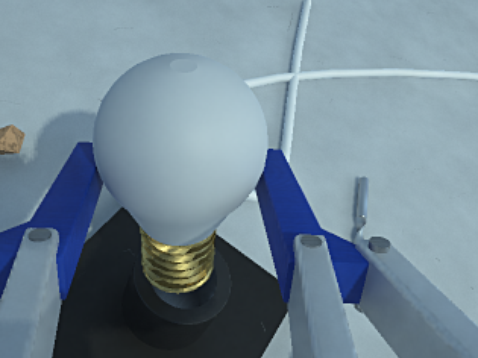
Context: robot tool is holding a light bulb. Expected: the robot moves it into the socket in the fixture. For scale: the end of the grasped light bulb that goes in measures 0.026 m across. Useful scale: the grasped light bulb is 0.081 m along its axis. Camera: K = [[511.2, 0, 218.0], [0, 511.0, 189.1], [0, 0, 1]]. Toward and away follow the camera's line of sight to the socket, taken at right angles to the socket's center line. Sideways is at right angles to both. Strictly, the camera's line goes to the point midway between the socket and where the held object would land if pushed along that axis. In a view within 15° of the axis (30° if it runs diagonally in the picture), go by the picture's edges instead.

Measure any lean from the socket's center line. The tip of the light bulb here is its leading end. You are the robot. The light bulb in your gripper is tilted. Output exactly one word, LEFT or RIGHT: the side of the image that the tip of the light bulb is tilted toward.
RIGHT
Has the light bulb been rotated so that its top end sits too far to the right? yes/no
no
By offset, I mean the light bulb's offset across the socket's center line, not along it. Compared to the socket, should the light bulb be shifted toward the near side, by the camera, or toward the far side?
Toward the far side, 6 mm.
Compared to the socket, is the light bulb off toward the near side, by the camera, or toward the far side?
Toward the near side, 6 mm.
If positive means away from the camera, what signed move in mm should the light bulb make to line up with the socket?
+6 mm
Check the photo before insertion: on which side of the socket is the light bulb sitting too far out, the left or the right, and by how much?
The left, 4 mm
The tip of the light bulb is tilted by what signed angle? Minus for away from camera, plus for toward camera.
+5°
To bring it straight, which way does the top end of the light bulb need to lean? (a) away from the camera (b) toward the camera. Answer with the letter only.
b
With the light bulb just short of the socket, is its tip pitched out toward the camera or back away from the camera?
Out toward the camera
